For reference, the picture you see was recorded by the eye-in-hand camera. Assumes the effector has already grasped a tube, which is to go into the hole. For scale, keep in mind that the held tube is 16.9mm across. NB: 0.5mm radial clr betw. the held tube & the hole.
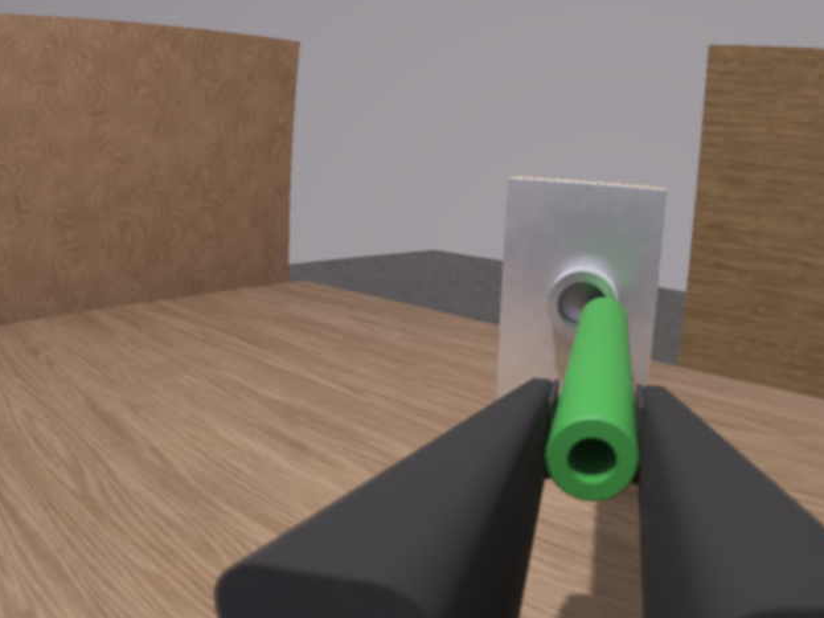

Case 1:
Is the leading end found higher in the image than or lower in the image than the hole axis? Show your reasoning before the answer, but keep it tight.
Leading end at [603, 321], hole at [582, 306]
Gap along the axis ≈ 1.5 mm
Pushed straight in, it lands at [603, 320]
Its miss has a component of 13.6 px toward the bottom of the picture
Scale that way ≈ 2.76 px/mm
Offset = 13.6 / 2.76 = 4.9 mm
So: Lower
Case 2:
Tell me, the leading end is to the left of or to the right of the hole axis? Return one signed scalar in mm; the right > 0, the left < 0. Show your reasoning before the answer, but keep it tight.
Leading end at [603, 321], hole at [582, 306]
Gap along the axis ≈ 1.5 mm
Pushed straight in, it lands at [603, 320]
Its miss has a component of 21.4 px to the right
Scale that way ≈ 2.81 px/mm
Offset = 21.4 / 2.81 = 7.6 mm
So: +7.6
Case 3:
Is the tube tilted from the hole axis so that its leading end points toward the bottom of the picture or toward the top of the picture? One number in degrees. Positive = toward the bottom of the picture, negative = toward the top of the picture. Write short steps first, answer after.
Leading end at [603, 321]
50 mm back along its center line: [600, 355]
If it were straight, that would be at [601, 357]
The difference has a component of 1.9 px toward the top of the picture
At about 3.39 px/mm, that's 1.9 / 3.39 = 0.6 mm
Its back end leans asin(0.6 / 50) = 1° that way, so its leading end points toward the bottom of the picture
So: +1
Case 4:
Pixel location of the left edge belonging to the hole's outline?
[557, 306]
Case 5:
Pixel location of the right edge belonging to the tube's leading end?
[627, 321]
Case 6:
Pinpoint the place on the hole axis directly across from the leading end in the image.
[582, 307]
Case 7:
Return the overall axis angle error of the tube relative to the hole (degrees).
1°
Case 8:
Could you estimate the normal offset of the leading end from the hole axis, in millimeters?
9.1 mm
